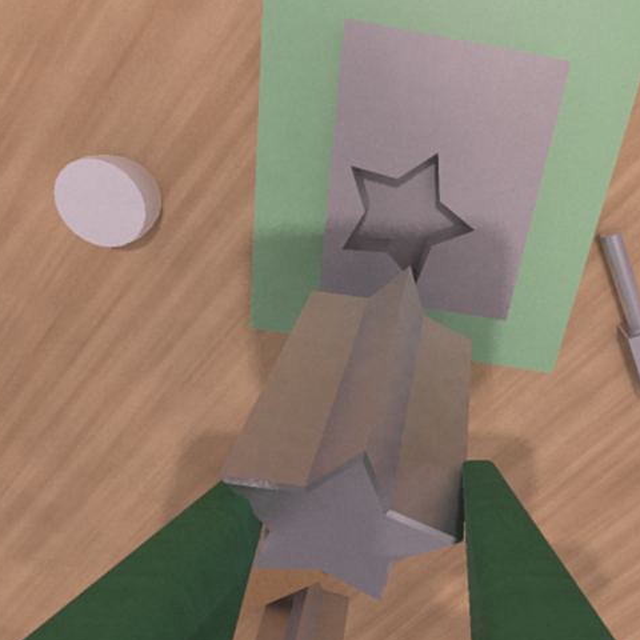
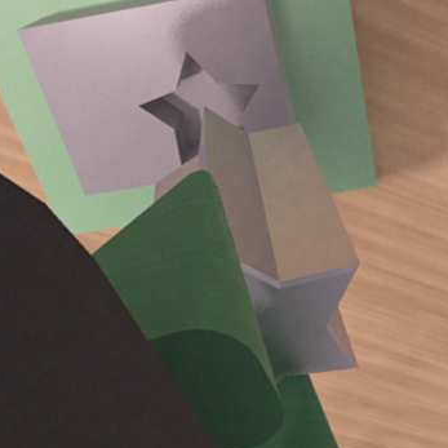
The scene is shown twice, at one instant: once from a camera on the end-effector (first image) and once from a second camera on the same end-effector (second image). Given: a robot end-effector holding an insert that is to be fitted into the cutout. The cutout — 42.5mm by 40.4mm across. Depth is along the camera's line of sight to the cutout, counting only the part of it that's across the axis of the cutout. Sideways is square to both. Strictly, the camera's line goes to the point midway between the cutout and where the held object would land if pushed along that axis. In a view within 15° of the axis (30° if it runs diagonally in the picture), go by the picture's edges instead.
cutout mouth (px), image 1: x=404, y=218
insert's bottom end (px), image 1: x=386, y=334
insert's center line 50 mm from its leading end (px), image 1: x=341, y=507
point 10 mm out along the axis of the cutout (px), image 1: x=402, y=227
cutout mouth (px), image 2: x=203, y=113
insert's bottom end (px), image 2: x=237, y=171
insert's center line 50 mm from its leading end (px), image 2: x=259, y=314
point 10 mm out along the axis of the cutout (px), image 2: x=198, y=125
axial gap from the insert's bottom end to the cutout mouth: 46 mm
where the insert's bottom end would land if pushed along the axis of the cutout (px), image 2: x=253, y=104
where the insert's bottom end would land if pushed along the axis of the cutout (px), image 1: x=396, y=271

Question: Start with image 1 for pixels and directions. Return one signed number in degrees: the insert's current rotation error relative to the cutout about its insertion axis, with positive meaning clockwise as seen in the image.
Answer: -10

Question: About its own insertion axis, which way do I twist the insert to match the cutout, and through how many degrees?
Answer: Clockwise, through 10 degrees.

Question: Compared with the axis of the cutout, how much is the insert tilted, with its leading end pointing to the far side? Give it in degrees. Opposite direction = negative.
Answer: -11

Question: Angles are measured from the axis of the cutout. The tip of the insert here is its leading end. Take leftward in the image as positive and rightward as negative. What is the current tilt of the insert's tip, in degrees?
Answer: -3°

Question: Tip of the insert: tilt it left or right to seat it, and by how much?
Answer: Left by 3°

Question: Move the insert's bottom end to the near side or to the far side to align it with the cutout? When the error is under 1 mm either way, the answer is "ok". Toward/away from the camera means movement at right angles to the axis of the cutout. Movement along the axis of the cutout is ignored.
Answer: near side

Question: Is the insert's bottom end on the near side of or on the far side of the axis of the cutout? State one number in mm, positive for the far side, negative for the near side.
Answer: +18

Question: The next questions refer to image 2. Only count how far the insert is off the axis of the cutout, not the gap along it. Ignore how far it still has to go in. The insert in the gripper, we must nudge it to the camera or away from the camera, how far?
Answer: Away from the camera, 9 mm.

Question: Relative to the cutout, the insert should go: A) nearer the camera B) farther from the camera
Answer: B
